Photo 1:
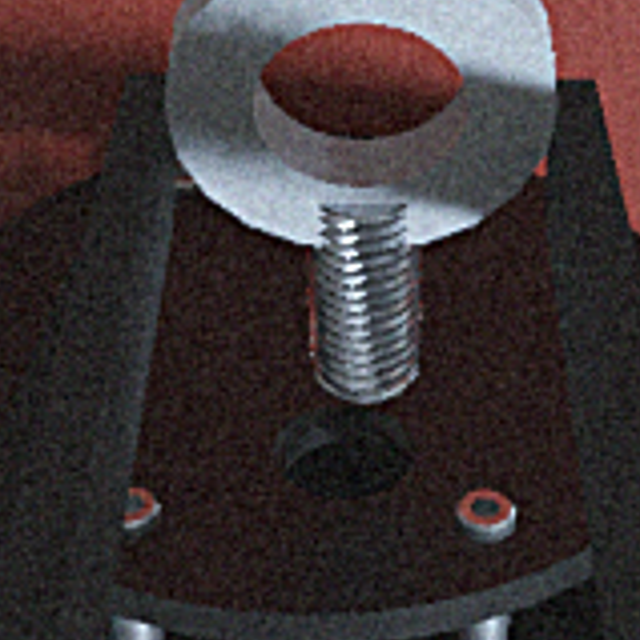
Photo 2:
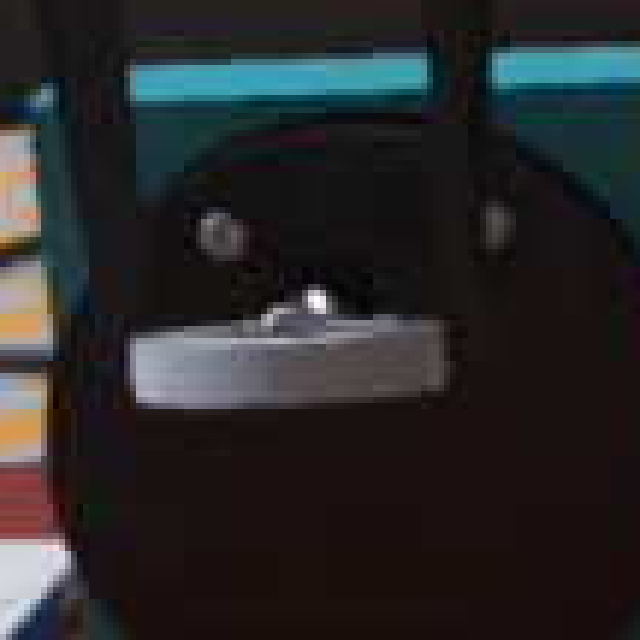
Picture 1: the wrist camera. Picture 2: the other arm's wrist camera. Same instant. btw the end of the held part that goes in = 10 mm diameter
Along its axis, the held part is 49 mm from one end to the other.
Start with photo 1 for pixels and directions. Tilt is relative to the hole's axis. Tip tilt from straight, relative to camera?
11° away from the camera.
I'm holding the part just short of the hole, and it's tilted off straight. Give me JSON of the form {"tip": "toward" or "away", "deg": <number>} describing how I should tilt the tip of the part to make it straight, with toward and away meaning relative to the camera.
{"tip": "toward", "deg": 11}
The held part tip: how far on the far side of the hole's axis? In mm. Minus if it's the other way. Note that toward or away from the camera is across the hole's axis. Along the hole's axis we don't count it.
0.8
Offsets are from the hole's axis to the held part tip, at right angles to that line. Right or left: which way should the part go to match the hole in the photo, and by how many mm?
Left, 1.8 mm
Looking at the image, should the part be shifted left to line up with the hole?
Yes
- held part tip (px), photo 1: [365, 364]
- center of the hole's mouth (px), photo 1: [344, 450]
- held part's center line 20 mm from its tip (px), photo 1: [363, 201]
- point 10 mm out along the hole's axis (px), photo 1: [345, 360]
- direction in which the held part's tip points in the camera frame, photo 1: [0.01, 0.82, 0.57]
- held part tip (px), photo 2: [314, 336]
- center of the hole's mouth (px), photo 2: [335, 309]
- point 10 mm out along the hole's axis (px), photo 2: [328, 331]
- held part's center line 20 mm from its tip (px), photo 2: [300, 350]
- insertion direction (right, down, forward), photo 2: [-0.04, -0.31, 0.95]
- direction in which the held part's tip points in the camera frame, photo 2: [-0.05, -0.13, 0.99]
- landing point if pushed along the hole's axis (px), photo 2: [320, 316]
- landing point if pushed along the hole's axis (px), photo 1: [364, 445]
